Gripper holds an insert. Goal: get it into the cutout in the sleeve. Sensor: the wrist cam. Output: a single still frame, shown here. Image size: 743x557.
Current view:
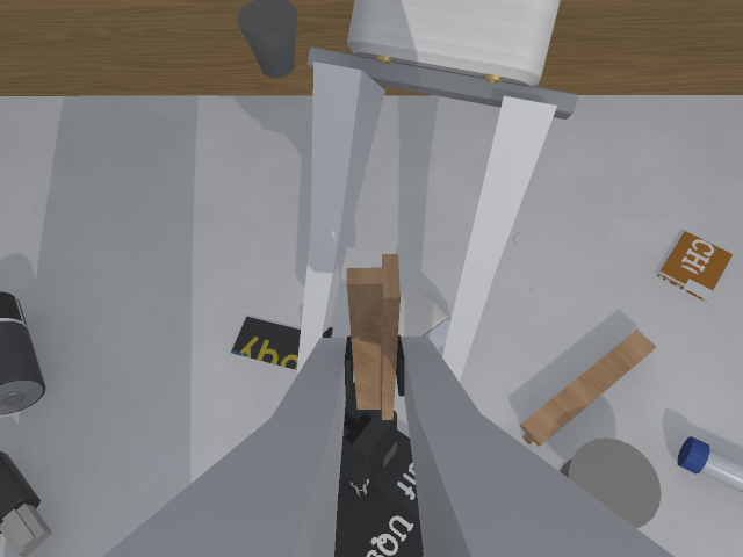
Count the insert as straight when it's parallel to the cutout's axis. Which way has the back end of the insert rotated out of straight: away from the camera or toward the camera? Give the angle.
Away from the camera, 1.8°
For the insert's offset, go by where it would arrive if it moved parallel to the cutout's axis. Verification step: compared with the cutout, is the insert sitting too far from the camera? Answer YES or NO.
NO
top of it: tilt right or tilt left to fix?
left
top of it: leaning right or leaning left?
right
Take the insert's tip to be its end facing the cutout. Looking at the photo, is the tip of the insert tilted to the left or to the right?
To the left.
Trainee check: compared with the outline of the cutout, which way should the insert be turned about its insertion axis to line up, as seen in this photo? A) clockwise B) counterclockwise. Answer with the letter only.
A
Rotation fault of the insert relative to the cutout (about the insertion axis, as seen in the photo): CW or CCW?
CCW
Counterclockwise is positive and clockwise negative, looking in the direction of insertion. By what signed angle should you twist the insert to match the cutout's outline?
-37.6°
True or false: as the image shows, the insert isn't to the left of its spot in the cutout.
True
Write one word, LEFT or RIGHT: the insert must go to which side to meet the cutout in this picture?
LEFT
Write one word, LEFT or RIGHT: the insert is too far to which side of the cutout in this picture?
RIGHT
